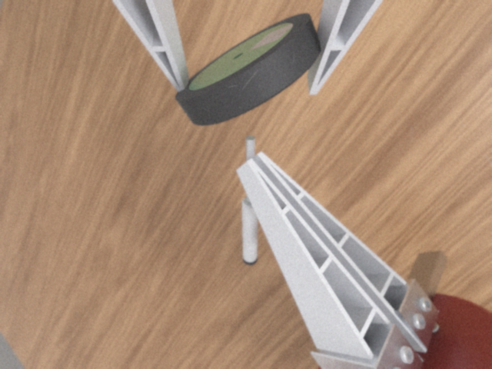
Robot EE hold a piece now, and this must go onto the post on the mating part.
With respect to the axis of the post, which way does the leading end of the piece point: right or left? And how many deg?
Right, 28.5 degrees
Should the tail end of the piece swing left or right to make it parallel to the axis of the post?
Right
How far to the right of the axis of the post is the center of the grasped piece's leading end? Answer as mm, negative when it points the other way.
0.6
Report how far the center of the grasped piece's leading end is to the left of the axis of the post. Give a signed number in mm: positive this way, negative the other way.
-0.6
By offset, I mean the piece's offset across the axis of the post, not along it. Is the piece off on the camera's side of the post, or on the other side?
the other side
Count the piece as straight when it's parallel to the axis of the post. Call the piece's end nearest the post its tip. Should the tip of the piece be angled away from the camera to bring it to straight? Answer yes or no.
yes
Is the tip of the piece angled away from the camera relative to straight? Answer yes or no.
no
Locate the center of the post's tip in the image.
(250,137)
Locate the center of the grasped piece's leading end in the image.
(252,83)
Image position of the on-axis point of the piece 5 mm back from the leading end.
(245,69)
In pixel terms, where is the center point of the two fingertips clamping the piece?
(248,85)
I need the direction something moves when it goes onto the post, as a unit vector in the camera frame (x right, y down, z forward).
[0.01, 0.78, 0.63]
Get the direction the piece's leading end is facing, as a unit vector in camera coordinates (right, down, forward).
[0.48, 0.71, 0.51]
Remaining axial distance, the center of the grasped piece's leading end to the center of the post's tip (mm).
16.4 mm
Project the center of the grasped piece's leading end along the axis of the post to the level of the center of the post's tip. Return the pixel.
(252,127)
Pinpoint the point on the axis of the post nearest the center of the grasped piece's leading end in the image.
(250,91)
